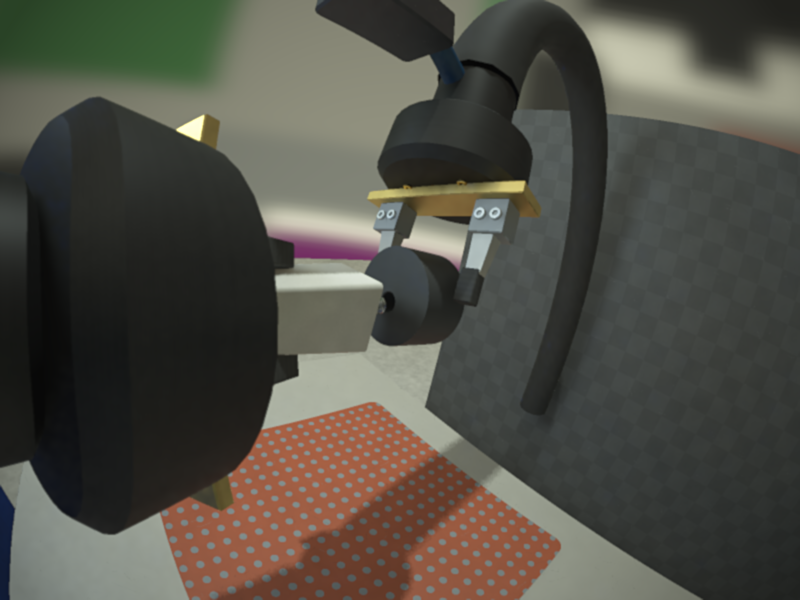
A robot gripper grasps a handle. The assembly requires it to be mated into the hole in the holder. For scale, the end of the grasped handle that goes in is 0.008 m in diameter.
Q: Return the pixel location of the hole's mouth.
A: (387, 301)
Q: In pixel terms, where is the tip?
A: (380, 305)
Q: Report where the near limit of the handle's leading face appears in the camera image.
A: (386, 305)
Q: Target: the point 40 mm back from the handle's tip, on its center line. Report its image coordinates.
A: (304, 307)
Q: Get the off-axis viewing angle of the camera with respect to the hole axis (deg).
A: 48 deg
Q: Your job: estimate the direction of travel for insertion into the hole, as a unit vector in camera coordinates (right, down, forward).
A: [0.71, 0.06, 0.70]
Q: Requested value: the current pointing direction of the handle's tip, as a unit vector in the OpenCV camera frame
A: [0.66, -0.01, 0.75]
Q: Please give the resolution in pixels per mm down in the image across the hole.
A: 2.2
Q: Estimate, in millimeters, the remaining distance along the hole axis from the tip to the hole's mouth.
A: 3.1 mm
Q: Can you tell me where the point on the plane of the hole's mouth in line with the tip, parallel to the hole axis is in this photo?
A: (385, 305)
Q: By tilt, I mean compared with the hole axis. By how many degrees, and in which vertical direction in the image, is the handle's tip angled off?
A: 4° up
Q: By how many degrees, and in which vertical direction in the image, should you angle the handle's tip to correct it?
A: 4° down
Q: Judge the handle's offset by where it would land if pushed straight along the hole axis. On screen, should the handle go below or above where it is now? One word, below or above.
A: above
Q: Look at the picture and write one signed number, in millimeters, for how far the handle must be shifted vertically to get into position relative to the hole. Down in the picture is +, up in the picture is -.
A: -1.7 mm
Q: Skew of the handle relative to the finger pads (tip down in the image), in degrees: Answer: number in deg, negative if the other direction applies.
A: 0
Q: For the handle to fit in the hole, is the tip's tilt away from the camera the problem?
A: Yes
